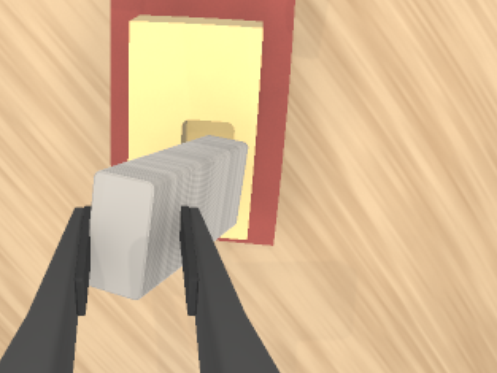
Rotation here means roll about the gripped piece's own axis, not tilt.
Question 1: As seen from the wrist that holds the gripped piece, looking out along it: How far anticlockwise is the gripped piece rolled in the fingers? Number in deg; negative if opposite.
-6.8
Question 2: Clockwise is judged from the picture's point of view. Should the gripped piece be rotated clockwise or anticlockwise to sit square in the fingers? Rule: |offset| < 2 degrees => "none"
Anticlockwise
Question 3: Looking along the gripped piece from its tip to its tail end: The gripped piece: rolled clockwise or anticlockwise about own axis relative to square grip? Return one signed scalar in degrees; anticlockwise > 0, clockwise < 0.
6.8
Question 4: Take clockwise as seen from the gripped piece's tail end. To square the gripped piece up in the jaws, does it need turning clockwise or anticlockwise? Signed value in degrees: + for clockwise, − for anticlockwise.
-6.8
